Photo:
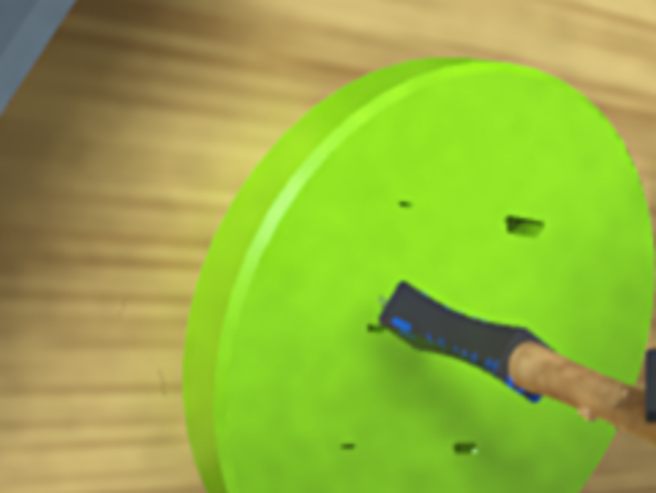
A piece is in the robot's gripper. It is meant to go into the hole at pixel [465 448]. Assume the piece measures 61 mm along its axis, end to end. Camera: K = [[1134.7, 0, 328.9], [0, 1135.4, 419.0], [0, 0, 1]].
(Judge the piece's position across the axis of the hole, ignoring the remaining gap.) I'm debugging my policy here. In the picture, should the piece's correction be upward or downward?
Downward
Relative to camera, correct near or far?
Far
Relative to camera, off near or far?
Near
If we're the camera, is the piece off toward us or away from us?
toward us
